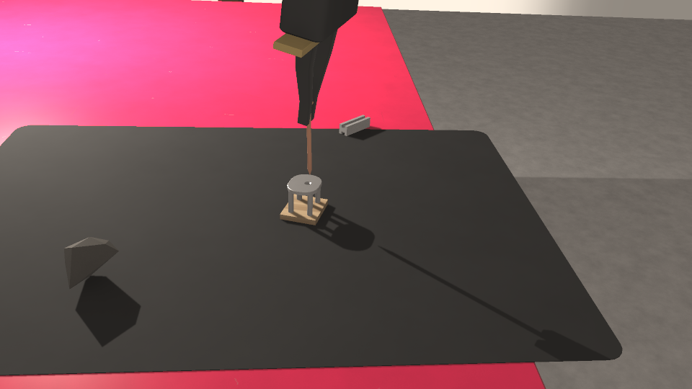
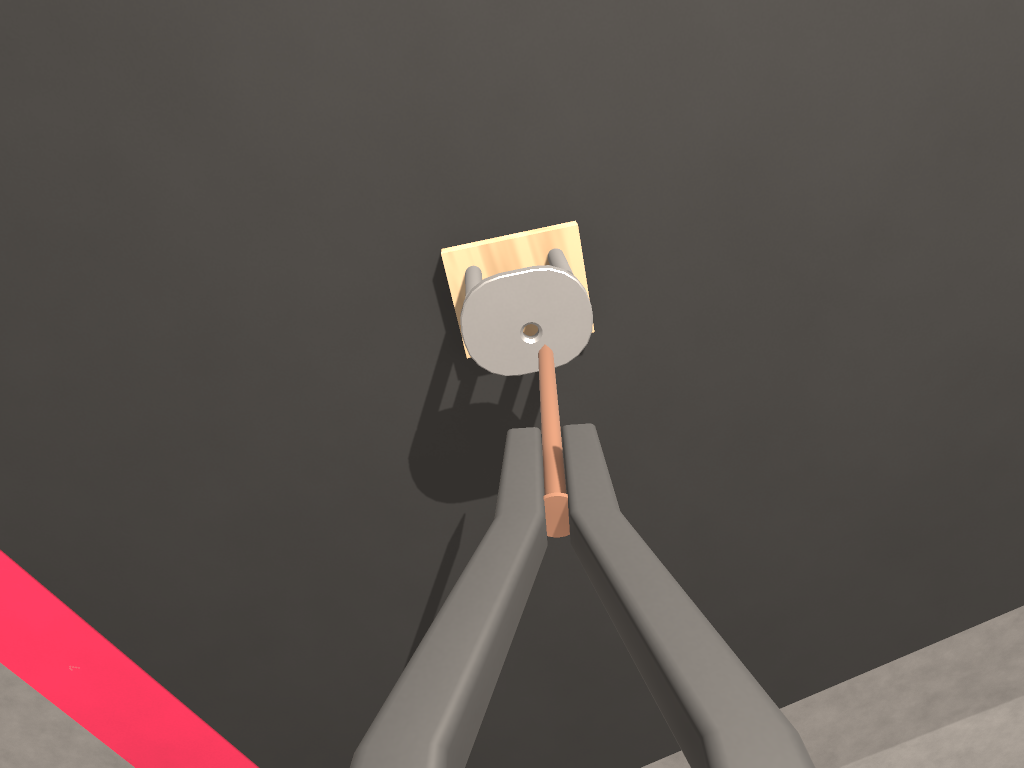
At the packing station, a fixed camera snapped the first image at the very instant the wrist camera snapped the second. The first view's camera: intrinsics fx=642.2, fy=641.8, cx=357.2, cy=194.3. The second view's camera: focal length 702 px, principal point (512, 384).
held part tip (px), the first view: (309, 174)
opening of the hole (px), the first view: (307, 183)
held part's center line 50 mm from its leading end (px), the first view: (308, 126)
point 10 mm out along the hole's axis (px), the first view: (307, 173)
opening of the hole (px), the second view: (531, 332)
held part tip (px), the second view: (545, 345)
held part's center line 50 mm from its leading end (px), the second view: (552, 443)
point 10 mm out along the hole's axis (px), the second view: (534, 347)
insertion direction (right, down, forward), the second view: [-0.06, -0.44, 0.90]
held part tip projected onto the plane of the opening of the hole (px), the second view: (542, 334)
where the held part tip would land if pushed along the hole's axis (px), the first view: (309, 182)

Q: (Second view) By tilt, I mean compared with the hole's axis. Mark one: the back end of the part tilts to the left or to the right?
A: left

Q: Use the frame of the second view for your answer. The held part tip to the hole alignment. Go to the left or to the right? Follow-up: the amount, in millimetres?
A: left, 2.8 mm

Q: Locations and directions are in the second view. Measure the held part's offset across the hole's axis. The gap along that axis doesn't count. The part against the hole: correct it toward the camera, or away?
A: toward the camera

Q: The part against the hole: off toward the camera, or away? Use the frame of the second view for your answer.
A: away

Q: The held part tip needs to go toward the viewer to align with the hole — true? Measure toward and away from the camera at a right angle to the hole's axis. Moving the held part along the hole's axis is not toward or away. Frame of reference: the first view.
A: yes

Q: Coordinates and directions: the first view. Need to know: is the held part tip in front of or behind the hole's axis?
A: behind

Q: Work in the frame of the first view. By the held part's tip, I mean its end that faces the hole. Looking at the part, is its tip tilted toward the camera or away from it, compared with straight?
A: away

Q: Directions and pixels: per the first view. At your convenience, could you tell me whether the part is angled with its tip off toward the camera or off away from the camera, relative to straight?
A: Away
